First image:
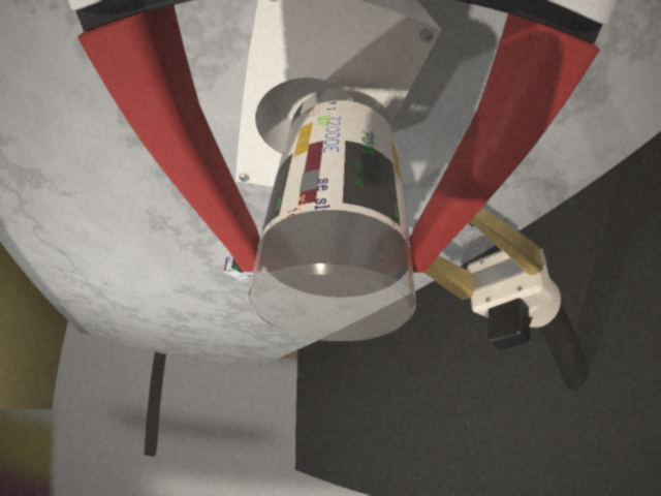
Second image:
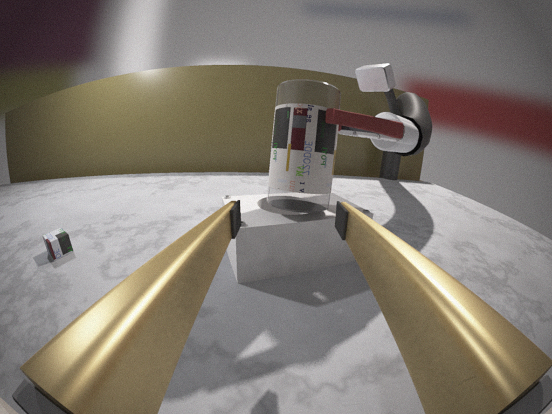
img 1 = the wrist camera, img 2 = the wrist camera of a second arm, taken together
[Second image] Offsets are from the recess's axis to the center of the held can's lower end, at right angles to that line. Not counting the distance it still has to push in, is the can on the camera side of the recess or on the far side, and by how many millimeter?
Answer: On the camera side, 16.7 mm.
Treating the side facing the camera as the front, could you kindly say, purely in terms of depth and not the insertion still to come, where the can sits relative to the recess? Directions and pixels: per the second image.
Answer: In front of it
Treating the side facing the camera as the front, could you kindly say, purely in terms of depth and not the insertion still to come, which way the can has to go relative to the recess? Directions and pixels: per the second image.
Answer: Toward the back
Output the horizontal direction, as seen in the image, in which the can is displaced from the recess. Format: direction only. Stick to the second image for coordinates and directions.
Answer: right
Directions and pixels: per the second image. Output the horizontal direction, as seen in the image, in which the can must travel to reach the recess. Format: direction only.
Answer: left
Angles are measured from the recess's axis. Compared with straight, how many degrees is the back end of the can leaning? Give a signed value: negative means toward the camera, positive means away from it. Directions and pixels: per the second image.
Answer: +6°
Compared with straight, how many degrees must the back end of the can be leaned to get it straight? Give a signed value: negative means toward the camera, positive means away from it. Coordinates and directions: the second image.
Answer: -6°
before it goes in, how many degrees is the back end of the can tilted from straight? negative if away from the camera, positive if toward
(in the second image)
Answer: -6°
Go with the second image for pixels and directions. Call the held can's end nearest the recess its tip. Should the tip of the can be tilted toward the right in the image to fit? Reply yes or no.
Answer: yes
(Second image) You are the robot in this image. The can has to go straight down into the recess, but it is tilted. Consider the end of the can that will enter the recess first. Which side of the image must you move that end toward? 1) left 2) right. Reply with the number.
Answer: 2
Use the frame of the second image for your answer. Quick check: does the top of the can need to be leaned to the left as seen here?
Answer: Yes.
